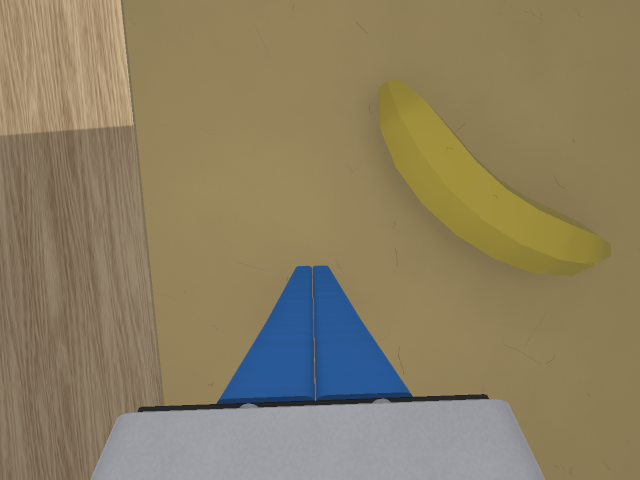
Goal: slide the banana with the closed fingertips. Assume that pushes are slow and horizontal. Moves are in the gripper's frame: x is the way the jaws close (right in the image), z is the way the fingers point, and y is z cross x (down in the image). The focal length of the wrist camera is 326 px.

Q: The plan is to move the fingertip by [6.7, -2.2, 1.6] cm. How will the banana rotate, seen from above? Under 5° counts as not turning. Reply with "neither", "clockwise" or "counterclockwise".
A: neither
